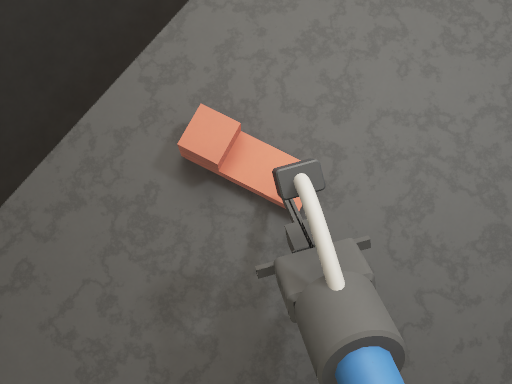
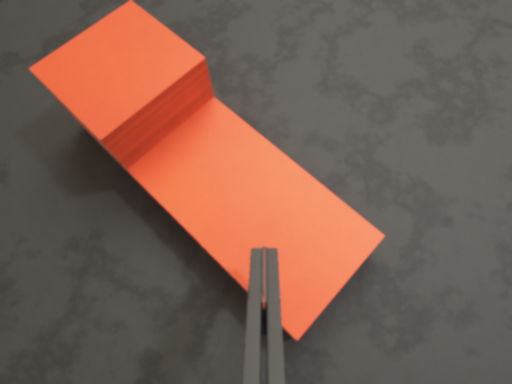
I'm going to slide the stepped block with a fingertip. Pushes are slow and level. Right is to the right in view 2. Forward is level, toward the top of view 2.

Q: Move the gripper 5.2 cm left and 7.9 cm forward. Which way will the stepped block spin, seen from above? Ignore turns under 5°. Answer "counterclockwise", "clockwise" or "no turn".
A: no turn

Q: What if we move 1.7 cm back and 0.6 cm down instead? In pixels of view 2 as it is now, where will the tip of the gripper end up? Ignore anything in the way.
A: [264, 315]

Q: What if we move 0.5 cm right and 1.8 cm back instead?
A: [278, 316]

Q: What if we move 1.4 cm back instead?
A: [264, 302]
